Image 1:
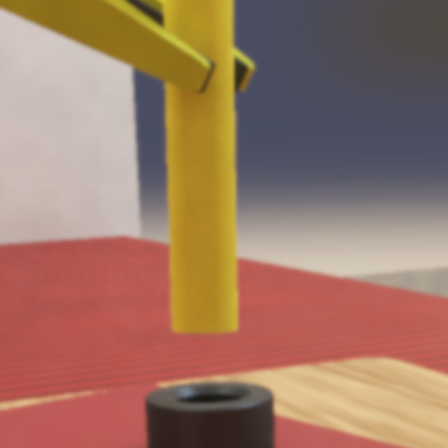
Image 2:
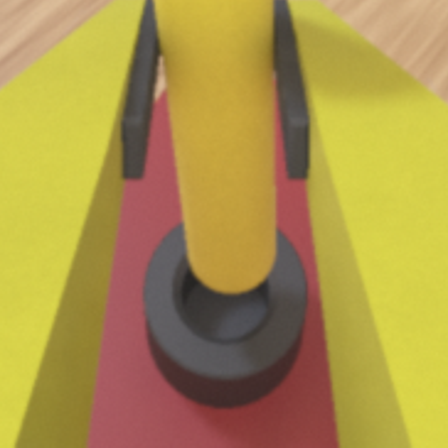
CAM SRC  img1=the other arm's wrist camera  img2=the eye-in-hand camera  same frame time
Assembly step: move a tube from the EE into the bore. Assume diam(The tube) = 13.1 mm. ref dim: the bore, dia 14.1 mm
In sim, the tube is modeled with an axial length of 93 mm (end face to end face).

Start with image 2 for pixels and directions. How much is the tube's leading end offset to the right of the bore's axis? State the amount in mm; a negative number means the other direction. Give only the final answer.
+1
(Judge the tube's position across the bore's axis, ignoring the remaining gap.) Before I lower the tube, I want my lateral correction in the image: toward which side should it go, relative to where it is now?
The left.
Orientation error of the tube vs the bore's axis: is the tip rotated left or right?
Right
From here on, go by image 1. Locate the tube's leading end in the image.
(204, 329)
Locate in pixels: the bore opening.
(209, 394)
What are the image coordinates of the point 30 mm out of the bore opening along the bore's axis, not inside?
(203, 244)
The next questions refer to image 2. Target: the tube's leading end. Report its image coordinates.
(232, 247)
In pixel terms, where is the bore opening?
(225, 287)
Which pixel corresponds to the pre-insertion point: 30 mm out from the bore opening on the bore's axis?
(227, 189)
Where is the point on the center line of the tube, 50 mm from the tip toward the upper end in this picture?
(217, 45)
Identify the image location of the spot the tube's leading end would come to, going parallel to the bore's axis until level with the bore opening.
(230, 287)
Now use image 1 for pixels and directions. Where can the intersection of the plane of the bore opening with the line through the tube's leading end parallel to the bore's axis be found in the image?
(207, 395)
